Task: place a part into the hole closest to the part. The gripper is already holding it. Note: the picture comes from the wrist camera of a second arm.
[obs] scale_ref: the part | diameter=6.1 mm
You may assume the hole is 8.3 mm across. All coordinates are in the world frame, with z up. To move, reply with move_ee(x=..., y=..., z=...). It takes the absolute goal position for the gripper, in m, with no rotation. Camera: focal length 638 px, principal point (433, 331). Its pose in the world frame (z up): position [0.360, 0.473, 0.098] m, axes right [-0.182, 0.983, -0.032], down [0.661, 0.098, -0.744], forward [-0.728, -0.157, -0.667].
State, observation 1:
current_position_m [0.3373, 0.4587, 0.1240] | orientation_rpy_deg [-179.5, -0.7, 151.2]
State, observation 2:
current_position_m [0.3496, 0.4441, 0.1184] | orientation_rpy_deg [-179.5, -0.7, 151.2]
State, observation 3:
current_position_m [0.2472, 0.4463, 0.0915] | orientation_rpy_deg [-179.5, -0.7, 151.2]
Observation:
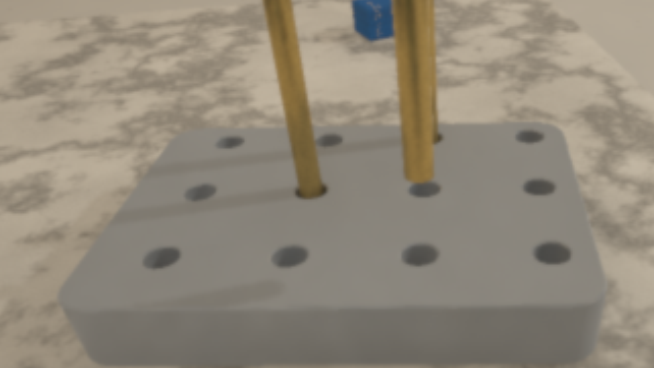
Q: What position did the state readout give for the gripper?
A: [0.2472, 0.4463, 0.0915]
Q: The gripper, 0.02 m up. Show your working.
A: Now at [0.2472, 0.4463, 0.0915]
Move by [0.0000, 0.0000, 0.0200]
x: 0.2472 + 0.0000 = 0.2472
y: 0.4463 + 0.0000 = 0.4463
z: 0.0915 + 0.0200 = 0.1115
=> move_ee(x=0.2472, y=0.4463, z=0.1115)
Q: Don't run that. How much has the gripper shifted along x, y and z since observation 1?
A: [-0.0901, -0.0124, -0.0325]
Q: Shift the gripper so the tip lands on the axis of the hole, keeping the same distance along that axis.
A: move_ee(x=0.2455, y=0.4450, z=0.0915)
